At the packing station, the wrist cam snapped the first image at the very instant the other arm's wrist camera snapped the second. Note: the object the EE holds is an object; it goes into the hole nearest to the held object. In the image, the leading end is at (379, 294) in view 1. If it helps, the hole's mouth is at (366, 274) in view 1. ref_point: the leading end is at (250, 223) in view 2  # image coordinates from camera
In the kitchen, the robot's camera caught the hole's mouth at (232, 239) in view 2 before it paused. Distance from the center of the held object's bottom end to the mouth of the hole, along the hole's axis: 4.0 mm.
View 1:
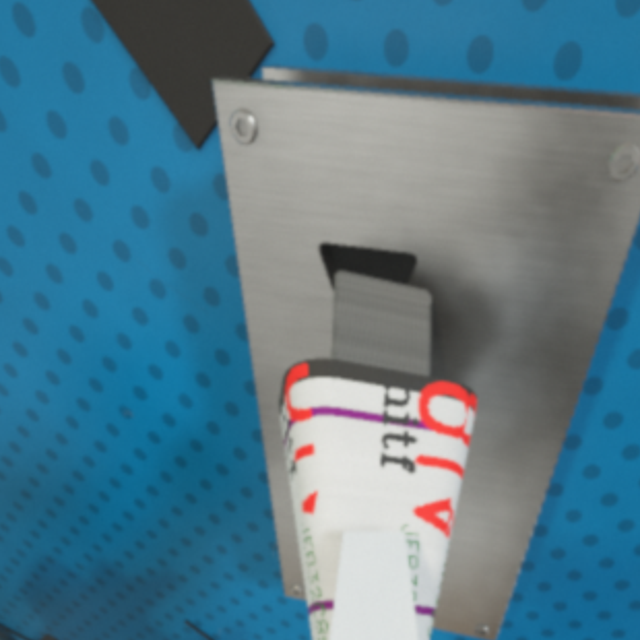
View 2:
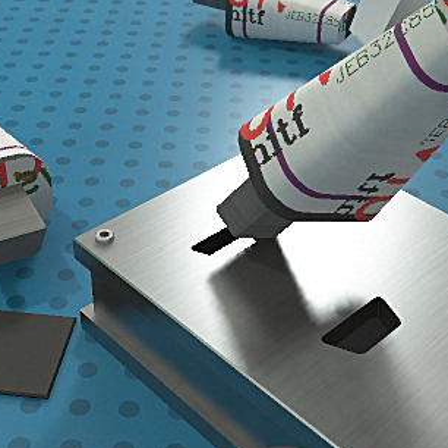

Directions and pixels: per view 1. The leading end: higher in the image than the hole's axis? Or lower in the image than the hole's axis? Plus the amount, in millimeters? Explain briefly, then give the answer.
Leading end at (379, 294), hole at (366, 274)
Gap along the axis ≈ 4.0 mm
Pushed straight in, it lands at (384, 287)
Its miss has a component of 12.1 px down in the image
Scale that way ≈ 5.64 px/mm
Offset = 12.1 / 5.64 = 2.1 mm
Answer: Lower, 2.1 mm

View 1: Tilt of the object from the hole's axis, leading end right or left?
Left

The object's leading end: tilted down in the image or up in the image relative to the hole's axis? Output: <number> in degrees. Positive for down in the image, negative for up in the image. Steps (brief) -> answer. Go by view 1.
Leading end at (379, 294)
30 mm back along its center line: (375, 439)
If it were straight, that would be at (334, 359)
The difference has a component of 90.5 px down in the image
At about 5.42 px/mm, that's 90.5 / 5.42 = 16.7 mm
Its tail end leans asin(16.7 / 30) = 34° that way, so its leading end points up in the image
Answer: -34

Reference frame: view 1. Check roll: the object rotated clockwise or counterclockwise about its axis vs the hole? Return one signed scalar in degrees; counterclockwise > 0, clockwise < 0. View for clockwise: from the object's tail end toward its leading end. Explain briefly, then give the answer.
Across its leading end, its midline runs from (335, 285) to (421, 304)
Matched to the hole, that would run from (334, 295) to (424, 294)
So it's rolled about 18° clockwise
Answer: -18

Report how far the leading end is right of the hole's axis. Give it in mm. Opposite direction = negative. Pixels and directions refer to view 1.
3.6

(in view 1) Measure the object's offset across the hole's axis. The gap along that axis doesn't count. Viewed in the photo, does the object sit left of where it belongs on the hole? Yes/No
No

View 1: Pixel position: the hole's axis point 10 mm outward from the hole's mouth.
(353, 291)

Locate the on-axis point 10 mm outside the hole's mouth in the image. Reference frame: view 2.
(233, 205)

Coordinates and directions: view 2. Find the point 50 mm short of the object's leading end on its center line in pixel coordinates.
(394, 101)

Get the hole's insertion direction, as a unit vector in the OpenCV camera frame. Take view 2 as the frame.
[-0.02, 0.82, 0.57]

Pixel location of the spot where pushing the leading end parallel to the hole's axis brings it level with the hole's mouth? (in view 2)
(249, 236)

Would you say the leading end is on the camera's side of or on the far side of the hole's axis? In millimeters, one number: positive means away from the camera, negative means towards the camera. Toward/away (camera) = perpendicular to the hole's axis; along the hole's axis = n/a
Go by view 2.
1.3

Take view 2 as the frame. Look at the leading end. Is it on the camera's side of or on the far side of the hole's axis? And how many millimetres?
Far side, 1.3 mm

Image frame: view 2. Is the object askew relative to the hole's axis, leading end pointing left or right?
Left

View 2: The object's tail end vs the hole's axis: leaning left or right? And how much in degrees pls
Right, 33°
